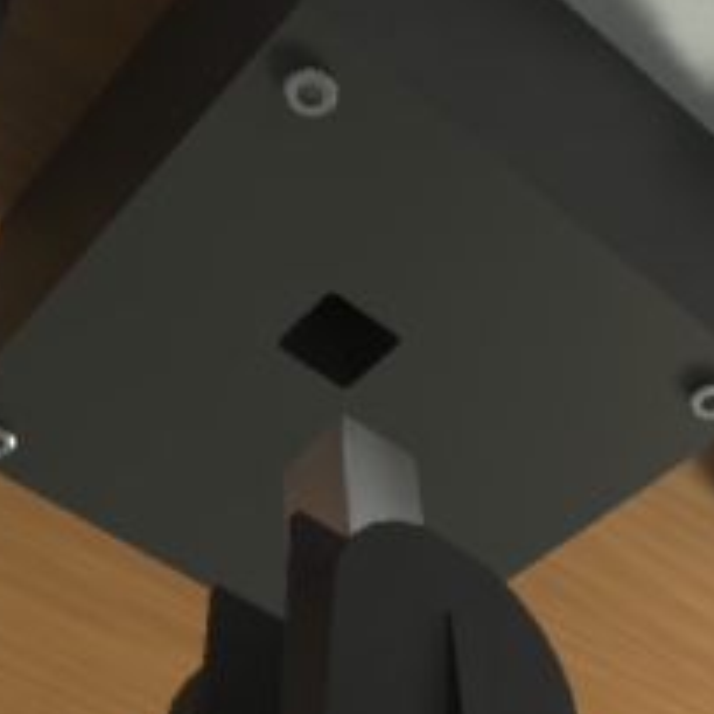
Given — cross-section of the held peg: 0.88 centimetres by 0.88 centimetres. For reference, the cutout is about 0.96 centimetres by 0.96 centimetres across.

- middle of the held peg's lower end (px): (348, 465)
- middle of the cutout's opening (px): (338, 342)
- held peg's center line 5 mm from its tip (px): (351, 502)
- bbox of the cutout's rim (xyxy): [273, 289, 404, 391]
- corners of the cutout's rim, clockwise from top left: (273, 344), (331, 289), (404, 340), (345, 391)
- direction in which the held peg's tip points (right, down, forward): [-0.06, -0.73, 0.68]
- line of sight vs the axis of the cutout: 41°
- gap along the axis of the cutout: 25.4 mm
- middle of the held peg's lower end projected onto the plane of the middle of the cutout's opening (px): (366, 281)
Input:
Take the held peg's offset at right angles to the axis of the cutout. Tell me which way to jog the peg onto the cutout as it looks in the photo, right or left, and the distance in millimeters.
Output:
Left, 2.1 millimeters
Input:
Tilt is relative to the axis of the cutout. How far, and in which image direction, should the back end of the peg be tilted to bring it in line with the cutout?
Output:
6° to the left
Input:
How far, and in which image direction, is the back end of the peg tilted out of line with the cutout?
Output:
6° to the right
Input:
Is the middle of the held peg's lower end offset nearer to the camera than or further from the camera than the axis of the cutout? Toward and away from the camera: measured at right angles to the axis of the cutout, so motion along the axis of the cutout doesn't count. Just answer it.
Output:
nearer
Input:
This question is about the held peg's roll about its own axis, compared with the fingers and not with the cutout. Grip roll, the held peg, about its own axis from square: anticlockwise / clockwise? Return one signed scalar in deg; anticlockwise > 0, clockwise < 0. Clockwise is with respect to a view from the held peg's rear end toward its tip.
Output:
0
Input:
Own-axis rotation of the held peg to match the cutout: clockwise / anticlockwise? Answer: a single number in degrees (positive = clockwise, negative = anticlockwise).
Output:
0
